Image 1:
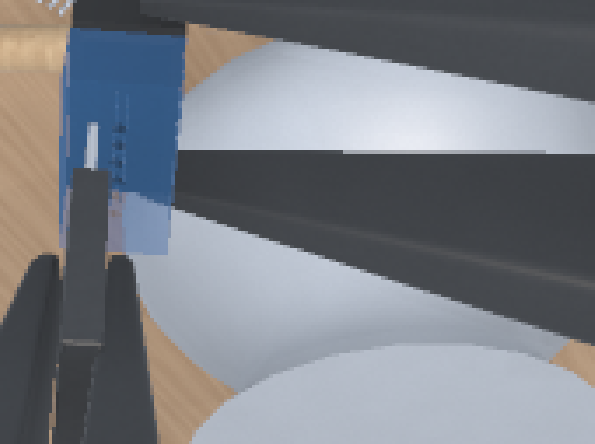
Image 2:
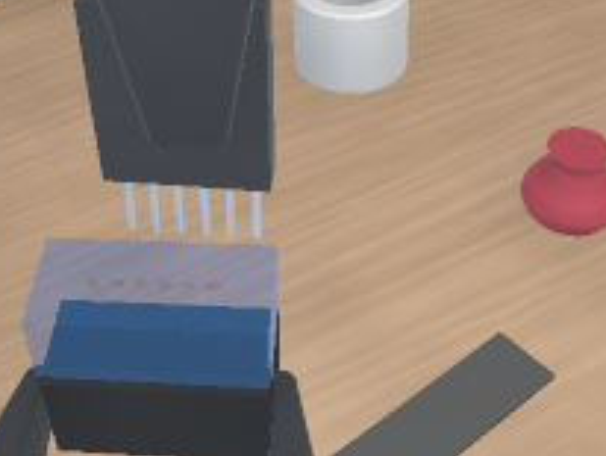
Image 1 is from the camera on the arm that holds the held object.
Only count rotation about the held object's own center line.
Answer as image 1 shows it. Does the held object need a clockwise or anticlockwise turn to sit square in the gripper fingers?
Anticlockwise

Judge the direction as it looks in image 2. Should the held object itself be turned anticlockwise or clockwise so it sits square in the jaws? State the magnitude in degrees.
9.6° anticlockwise

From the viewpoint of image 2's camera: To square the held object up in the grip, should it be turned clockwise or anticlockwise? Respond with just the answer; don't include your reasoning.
Anticlockwise

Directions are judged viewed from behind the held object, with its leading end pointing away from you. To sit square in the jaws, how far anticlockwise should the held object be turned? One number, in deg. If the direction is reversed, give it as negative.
9.6
